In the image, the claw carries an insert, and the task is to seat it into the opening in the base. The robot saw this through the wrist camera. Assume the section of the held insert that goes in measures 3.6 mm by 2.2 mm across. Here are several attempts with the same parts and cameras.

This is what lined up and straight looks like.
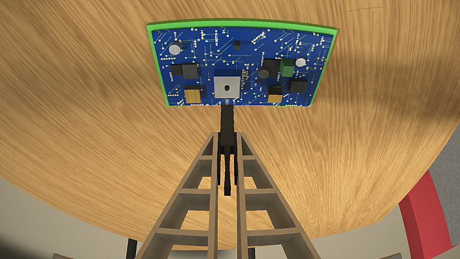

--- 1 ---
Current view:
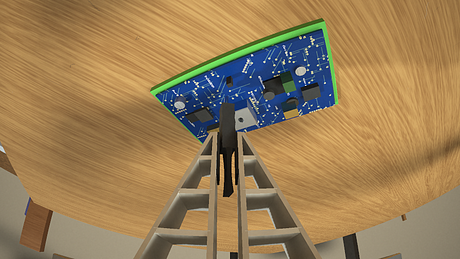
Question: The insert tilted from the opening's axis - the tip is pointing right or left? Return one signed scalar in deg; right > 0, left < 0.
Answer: 0
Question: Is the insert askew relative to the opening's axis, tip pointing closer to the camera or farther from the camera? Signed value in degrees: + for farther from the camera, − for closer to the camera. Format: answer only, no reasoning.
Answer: -7
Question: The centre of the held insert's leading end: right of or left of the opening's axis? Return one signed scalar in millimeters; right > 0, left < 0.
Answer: -7
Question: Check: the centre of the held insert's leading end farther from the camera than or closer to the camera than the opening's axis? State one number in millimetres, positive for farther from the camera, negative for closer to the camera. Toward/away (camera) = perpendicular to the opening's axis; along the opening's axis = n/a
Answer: -17
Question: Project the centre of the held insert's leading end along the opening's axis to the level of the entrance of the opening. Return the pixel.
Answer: (226, 97)

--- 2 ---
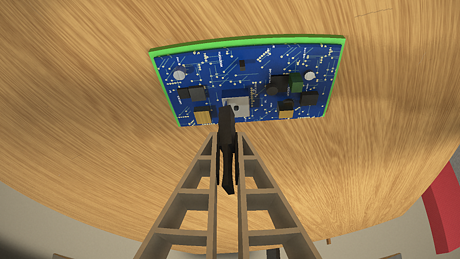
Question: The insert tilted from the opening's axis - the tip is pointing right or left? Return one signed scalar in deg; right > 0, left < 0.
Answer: -1
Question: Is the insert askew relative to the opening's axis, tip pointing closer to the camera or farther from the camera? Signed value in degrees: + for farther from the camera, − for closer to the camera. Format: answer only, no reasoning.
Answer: 3
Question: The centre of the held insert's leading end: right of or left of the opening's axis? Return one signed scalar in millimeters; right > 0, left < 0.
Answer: -5
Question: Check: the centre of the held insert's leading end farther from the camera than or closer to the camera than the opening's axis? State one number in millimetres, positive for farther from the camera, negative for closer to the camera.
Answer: -5
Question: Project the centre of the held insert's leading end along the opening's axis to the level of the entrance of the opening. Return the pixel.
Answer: (226, 101)

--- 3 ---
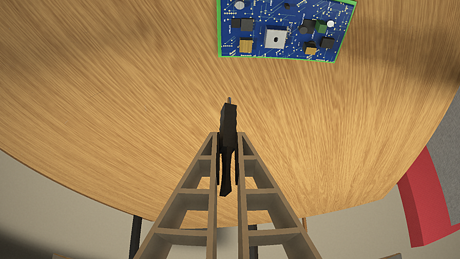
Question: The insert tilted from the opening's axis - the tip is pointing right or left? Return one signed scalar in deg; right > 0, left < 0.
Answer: 2
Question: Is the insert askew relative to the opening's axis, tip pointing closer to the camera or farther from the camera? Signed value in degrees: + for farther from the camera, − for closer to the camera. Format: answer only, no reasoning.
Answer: 0
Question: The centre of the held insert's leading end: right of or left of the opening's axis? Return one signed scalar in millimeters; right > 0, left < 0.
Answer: -32
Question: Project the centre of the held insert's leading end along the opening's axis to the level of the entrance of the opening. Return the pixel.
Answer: (228, 41)

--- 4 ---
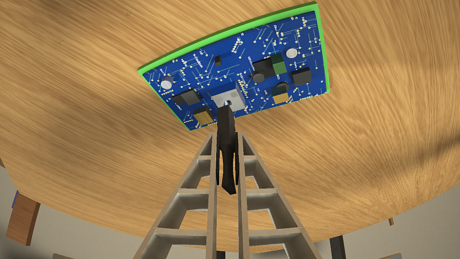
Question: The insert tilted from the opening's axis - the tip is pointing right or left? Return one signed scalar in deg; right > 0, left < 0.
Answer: -2
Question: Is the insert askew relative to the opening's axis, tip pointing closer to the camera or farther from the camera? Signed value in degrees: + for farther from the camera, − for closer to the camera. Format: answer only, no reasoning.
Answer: 3
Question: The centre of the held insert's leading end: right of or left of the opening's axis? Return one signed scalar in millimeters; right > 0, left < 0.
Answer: -2
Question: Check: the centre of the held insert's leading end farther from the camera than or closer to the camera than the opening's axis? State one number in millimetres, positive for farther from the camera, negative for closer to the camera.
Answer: -4
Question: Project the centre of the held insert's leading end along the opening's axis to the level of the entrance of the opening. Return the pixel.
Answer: (225, 97)

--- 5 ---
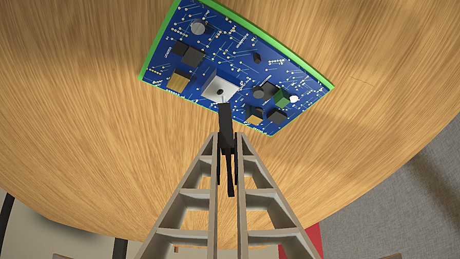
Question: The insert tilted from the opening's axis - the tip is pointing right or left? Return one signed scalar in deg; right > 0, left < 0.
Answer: -4
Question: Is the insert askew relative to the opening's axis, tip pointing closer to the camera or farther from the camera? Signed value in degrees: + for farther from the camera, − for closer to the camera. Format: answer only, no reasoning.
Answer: -7
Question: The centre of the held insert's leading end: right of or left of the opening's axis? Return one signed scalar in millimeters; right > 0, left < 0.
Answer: 2
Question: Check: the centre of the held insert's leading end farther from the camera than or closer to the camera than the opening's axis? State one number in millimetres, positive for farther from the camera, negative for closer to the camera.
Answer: 1
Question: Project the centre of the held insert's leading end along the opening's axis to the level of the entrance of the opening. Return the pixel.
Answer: (223, 94)

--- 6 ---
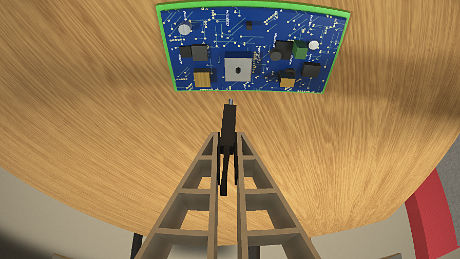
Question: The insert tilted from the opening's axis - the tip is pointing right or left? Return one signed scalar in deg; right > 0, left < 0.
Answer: 3
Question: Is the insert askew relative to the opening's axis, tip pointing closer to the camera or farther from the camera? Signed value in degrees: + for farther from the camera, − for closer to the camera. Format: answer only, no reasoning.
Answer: 0
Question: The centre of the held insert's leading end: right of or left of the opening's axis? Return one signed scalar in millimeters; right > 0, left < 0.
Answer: -4
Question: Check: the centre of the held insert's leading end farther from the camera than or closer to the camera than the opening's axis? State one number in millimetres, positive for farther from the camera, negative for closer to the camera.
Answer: 9
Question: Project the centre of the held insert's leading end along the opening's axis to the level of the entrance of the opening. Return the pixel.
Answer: (231, 83)
